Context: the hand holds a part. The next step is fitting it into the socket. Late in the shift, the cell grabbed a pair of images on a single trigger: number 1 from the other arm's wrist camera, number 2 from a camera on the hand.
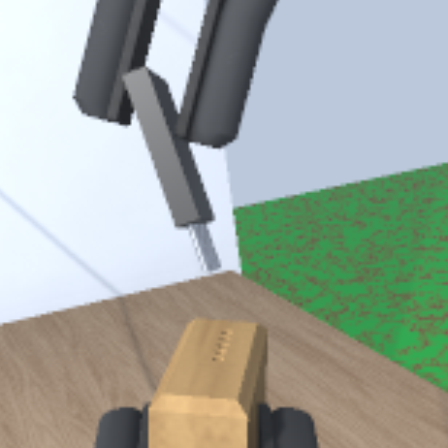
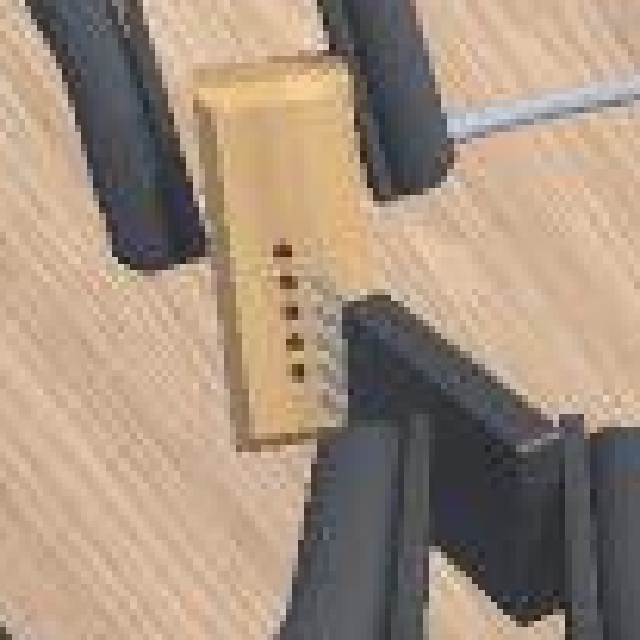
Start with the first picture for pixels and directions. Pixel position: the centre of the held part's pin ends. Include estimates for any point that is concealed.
[213, 270]
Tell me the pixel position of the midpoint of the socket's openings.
[222, 345]
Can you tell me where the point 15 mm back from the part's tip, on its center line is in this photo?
[178, 172]
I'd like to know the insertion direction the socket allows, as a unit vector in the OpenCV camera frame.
[-0.02, 0.96, 0.27]
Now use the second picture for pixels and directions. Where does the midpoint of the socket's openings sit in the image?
[290, 314]
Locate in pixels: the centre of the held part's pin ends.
[318, 338]
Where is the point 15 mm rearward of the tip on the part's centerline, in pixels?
[422, 427]
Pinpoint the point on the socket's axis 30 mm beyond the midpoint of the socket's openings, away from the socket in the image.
[321, 428]
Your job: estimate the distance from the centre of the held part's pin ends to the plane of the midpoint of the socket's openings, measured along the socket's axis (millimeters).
11.8
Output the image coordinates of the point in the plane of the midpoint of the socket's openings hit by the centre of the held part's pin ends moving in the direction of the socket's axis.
[306, 300]
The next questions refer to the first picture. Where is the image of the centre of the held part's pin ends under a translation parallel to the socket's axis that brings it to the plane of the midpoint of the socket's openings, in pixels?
[211, 346]
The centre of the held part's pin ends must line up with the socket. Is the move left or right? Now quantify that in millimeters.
1.6 mm right
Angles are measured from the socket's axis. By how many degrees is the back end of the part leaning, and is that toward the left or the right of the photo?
21°, toward the left.
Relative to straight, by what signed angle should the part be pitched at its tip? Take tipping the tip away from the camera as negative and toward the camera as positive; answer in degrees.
-18°
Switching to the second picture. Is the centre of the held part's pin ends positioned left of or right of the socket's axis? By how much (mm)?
1.6 mm right
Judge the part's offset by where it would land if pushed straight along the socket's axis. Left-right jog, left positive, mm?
1.6 mm
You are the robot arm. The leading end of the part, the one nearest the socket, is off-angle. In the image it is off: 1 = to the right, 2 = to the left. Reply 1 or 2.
2
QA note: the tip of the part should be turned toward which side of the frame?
Right
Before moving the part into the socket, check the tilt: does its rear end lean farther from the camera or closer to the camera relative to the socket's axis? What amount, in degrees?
19 deg farther
